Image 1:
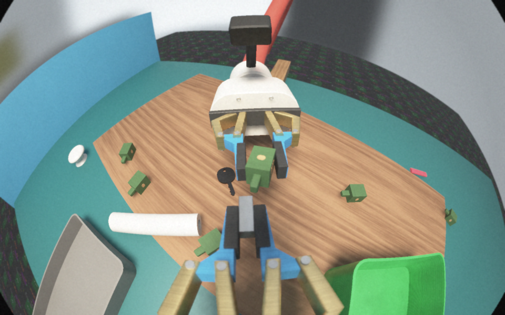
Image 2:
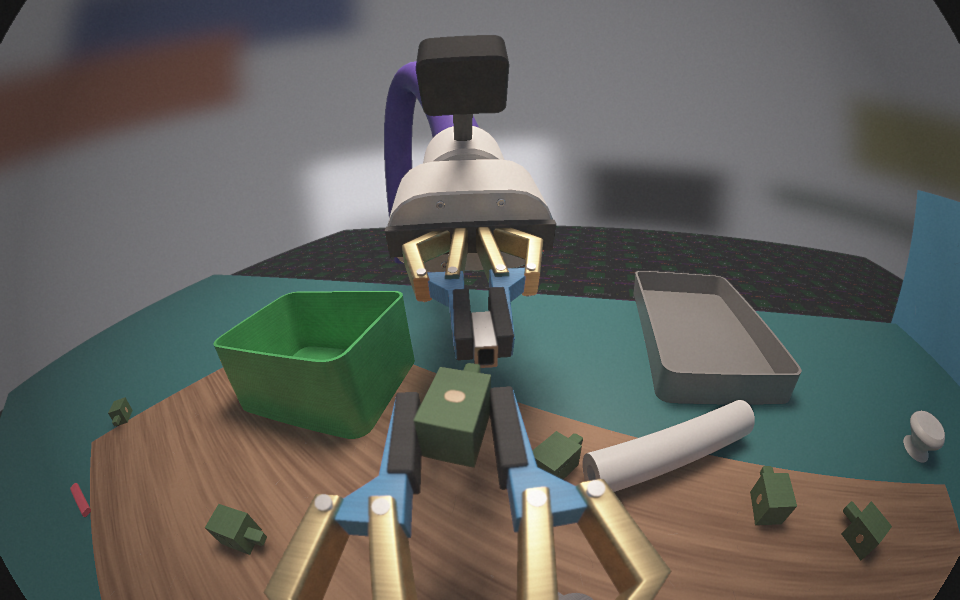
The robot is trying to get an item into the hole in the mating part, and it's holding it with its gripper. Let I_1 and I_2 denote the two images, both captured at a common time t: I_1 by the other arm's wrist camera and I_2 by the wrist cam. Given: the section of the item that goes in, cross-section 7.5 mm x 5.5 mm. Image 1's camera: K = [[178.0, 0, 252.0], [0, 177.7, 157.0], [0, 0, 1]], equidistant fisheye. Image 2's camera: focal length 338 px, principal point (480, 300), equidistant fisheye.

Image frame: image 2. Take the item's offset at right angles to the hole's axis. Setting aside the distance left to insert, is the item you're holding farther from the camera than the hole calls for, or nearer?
Nearer
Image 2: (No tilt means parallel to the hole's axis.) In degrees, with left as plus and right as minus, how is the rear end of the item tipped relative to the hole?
+18°
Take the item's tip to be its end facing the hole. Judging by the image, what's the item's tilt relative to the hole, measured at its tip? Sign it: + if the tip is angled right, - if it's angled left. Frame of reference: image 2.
18°
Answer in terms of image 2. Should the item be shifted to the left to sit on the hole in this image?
No
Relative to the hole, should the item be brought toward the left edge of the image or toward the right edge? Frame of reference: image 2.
It should be brought toward the right edge.
